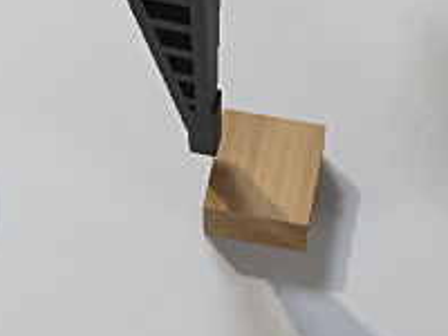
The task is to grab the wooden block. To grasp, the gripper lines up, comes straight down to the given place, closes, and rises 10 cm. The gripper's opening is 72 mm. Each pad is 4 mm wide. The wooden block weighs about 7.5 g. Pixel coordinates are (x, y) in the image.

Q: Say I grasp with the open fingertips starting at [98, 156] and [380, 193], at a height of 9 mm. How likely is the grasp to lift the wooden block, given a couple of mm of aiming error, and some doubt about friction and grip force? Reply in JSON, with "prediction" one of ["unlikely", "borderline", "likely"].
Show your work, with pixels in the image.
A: Way in: clear.
The fingers overlap it by 8 mm from their tips.
Width at the pads: 26 mm
Once gripped, the pads press on it head-on.
Weight: about 7.5 g
Center of mass: [264, 180], 0 mm horizontally from the middle of where it's gripped
The pads can hold that.
Answer: {"prediction": "likely"}
